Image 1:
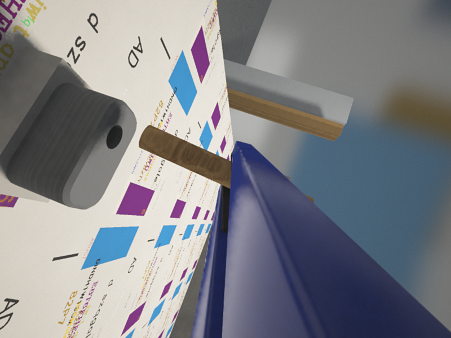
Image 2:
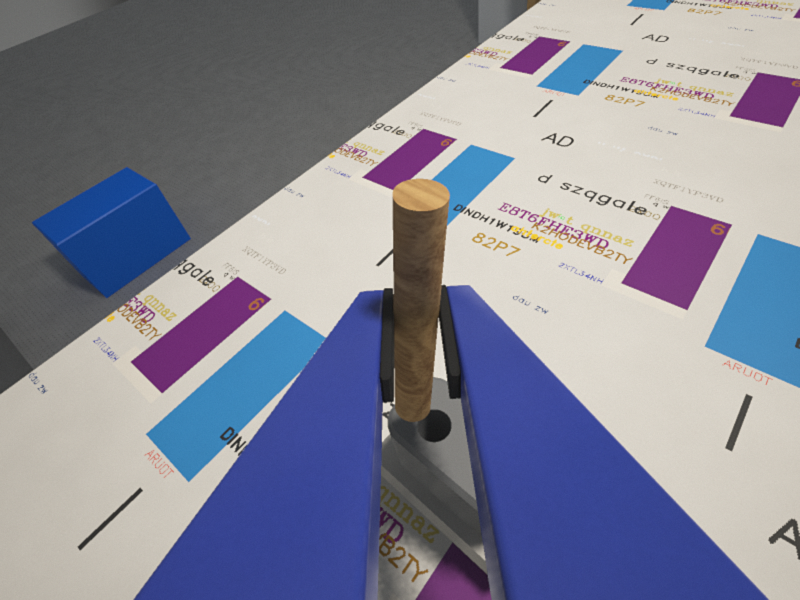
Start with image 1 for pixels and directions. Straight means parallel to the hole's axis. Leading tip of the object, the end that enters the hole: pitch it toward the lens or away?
Away

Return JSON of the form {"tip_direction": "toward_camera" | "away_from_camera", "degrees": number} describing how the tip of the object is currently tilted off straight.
{"tip_direction": "toward_camera", "degrees": 7}

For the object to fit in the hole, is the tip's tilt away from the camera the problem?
No

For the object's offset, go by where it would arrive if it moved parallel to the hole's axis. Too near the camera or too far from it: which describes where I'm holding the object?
Too near the camera.

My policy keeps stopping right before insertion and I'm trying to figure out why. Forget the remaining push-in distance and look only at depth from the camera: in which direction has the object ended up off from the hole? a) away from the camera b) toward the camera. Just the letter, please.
b

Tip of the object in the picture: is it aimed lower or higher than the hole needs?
higher

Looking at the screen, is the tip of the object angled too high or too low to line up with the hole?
Too high

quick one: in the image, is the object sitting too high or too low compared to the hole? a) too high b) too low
a

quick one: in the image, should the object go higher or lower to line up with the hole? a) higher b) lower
b
